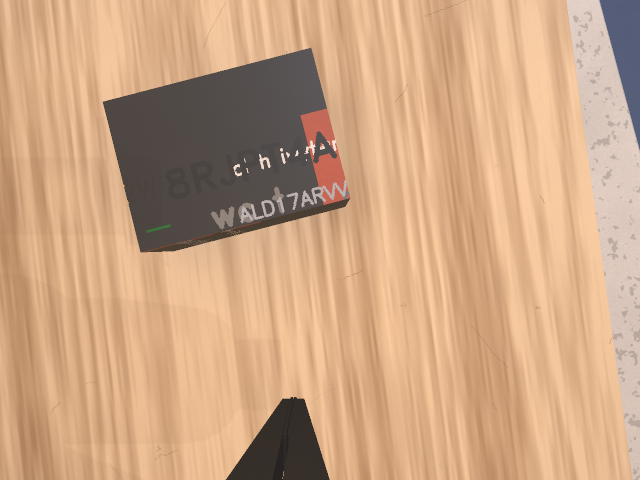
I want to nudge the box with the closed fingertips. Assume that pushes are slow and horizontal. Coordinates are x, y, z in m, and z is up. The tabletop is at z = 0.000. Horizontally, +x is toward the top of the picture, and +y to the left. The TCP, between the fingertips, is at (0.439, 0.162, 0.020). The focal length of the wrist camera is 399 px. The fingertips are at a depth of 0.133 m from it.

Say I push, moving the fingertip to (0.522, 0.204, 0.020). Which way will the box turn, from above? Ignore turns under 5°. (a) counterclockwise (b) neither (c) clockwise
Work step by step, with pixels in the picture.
The push goes from (293, 412) to (167, 164).
In the picture, it goes mostly up.
The center of mass is at (235, 159). Projected to the push's height, it's at (232, 155).
The push's line passes left of the center of mass.
Pushing up, left of the center of mass, turns it clockwise.
Answer: c
